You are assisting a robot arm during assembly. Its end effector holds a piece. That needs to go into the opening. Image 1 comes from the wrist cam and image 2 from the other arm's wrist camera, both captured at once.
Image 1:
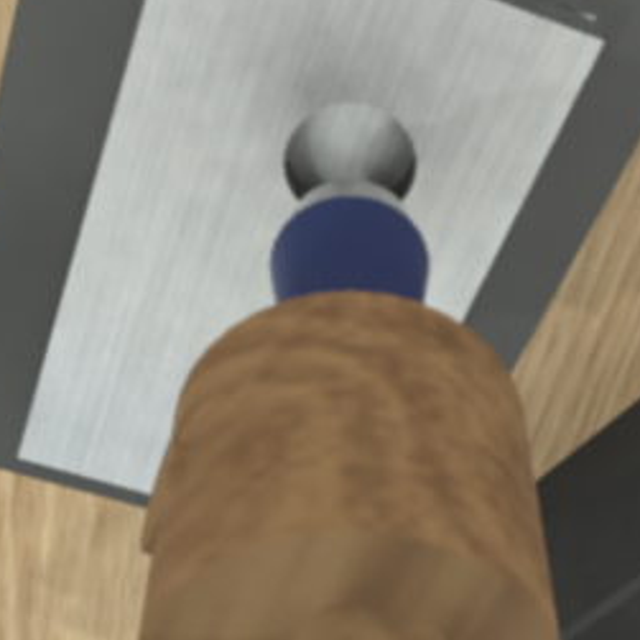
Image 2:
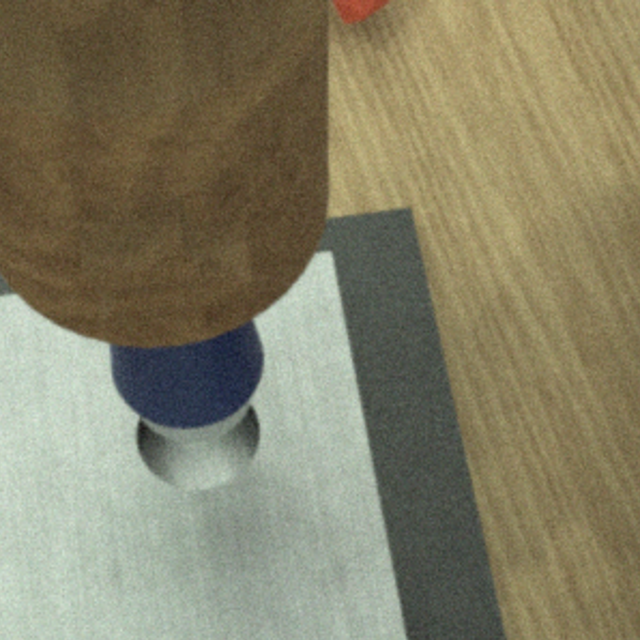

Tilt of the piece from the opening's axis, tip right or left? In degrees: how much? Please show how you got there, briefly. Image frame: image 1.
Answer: Tip at [349, 234]
50 mm back along its center line: [349, 484]
If it were straight, that would be at [349, 484]
The difference has a component of 0.0 px left
At about 9.76 px/mm, that's 0.0 / 9.76 = 0.0 mm
Its tail end leans asin(0.0 / 50) = 0° that way
So: 0 deg
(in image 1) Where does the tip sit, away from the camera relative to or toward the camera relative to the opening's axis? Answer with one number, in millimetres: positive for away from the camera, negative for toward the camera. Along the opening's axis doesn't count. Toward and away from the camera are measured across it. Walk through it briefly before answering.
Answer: Image 1: tip at [349, 234], opening at [350, 165]
Image 2: tip at [193, 390], opening at [198, 433]
Let g be the gap along the axis, d the offset away from image 1's camera, and s the offset to the right in image 1
s ≈ 0.0 mm
In image 1 it looks 8.7 mm out along the axis: 0.46 g + 0.89 d = 8.7
In image 2 it looks 5.8 mm out along the axis: 0.46 g - 0.84 d + 0.27 s = 5.8
Solving: g = 15.7 mm, d = 1.7 mm
So: +1.7
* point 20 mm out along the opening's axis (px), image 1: [349, 240]
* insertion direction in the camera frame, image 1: [0.00, -0.65, 0.76]
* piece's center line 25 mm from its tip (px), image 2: [173, 288]
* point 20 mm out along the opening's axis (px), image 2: [184, 364]
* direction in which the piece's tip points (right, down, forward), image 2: [-0.02, 0.33, 0.94]
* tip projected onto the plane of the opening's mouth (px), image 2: [203, 442]
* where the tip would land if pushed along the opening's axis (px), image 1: [349, 176]
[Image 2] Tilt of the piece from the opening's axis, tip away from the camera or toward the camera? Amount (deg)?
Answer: 0 deg
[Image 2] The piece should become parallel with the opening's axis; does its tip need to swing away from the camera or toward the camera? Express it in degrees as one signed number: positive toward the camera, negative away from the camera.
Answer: 0
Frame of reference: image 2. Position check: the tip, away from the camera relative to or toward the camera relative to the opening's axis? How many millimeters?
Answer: 1.6 mm toward
